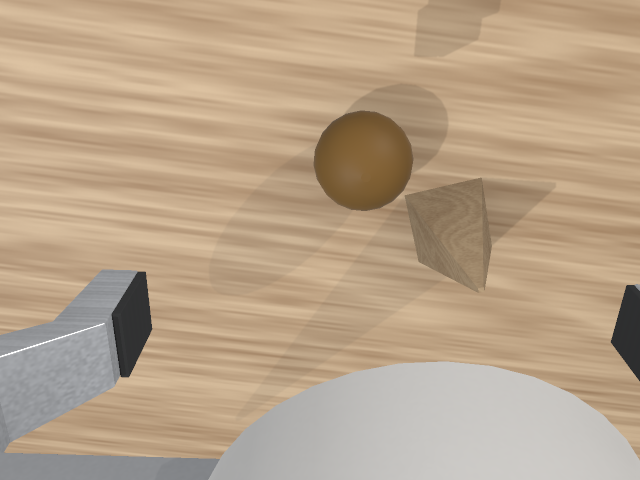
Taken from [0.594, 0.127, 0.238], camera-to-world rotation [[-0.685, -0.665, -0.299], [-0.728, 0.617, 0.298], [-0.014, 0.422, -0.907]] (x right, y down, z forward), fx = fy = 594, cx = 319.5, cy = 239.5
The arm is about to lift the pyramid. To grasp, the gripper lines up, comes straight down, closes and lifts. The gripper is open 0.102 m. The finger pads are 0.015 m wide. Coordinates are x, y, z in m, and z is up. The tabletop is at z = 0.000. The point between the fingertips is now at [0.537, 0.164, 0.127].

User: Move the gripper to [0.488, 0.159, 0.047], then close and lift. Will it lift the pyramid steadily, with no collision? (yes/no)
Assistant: yes

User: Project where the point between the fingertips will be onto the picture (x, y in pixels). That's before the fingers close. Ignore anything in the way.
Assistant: [465, 267]

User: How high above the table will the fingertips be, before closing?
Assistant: 0.047 m
